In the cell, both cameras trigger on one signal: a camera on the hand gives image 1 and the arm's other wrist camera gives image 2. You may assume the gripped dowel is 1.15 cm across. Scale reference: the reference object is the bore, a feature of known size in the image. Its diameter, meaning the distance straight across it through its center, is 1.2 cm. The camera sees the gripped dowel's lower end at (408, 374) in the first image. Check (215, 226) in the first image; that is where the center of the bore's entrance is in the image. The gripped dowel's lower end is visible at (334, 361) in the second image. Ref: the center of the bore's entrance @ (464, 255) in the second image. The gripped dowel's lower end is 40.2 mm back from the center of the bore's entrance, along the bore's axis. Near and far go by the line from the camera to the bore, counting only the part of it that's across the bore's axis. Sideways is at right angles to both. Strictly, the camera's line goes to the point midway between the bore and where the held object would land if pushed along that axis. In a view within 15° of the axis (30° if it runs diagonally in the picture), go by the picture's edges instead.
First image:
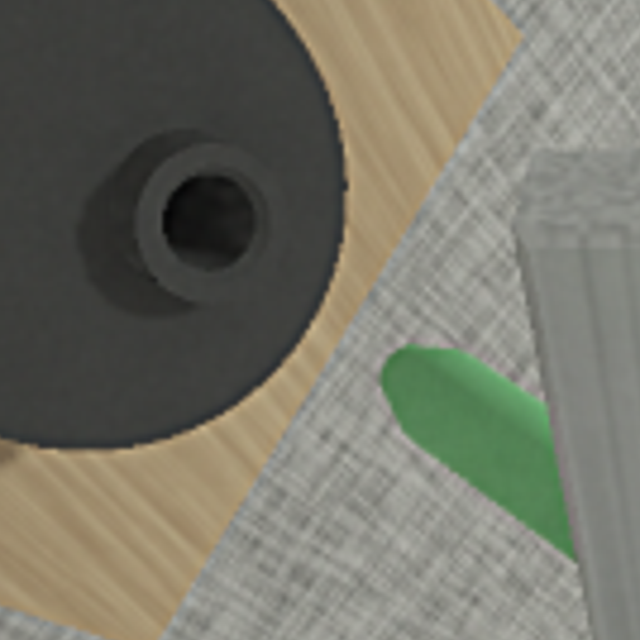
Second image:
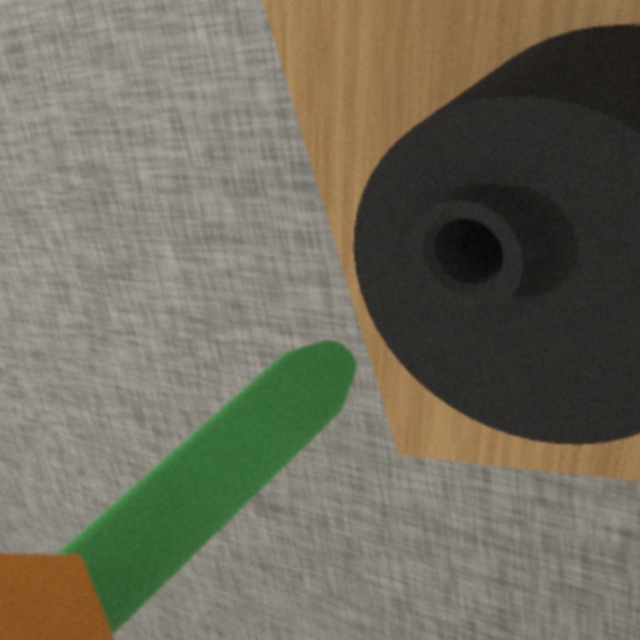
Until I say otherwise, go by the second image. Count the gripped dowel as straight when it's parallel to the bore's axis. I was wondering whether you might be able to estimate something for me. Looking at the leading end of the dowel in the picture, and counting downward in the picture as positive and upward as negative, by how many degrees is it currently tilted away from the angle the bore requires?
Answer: -2.1°
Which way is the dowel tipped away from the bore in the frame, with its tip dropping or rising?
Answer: rising
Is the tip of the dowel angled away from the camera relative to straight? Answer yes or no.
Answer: yes
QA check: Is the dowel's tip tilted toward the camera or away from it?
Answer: The tip is tilted 1.9° away from the camera.
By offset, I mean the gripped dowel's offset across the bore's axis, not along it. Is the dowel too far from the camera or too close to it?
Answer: Too close to the camera, by 4.3 mm.
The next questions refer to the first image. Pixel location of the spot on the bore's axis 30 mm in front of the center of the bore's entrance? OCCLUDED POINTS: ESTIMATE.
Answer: (354, 307)
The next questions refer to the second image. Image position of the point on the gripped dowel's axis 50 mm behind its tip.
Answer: (112, 568)
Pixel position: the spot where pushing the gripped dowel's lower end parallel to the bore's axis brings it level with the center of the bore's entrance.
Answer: (479, 239)
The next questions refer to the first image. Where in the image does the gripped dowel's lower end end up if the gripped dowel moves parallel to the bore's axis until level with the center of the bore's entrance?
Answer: (218, 260)
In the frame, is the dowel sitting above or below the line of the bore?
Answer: Below
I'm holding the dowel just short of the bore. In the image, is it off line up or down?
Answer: down
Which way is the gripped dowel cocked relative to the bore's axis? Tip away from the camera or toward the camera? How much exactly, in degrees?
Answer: Away, 0.9°
